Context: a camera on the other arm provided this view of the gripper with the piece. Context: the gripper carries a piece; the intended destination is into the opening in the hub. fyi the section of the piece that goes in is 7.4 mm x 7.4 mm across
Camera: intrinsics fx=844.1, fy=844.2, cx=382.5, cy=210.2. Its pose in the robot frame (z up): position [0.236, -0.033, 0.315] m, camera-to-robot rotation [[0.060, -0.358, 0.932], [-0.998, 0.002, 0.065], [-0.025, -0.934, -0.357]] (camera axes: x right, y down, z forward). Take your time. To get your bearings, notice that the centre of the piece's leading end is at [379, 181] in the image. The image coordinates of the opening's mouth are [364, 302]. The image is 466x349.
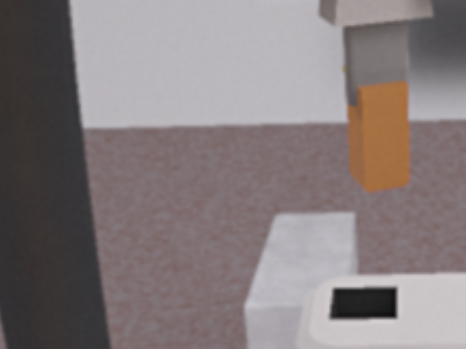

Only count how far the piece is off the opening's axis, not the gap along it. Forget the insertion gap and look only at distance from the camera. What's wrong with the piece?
Too far from the camera.
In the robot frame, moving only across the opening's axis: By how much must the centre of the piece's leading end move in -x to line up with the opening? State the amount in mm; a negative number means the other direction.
28.3
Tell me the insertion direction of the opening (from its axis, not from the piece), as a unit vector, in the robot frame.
[0.04, -0.01, -1.00]
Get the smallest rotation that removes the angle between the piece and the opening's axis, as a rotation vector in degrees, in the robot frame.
[-1, 2, 0]
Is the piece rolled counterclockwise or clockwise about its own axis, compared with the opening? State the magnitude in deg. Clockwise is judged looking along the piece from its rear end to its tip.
22 degrees counterclockwise
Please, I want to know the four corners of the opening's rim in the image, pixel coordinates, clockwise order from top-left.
[334, 288], [395, 286], [395, 318], [330, 319]
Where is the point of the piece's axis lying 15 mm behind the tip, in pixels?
[376, 90]
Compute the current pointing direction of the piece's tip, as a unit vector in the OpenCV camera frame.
[0.02, 0.90, 0.43]
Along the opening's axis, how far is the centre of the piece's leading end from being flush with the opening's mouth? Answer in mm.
6.0 mm
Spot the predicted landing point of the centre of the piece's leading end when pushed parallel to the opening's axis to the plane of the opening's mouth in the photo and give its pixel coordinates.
[380, 216]
